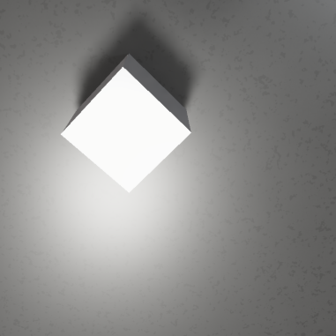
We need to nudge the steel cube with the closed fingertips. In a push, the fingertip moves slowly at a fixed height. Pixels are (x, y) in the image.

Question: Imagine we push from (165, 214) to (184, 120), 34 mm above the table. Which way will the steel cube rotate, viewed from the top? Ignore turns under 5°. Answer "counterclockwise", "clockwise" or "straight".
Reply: counterclockwise

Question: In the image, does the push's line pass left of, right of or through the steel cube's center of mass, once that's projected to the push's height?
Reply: Right of it

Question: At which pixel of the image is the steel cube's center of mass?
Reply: (128, 120)

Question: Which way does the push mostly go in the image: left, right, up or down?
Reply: up
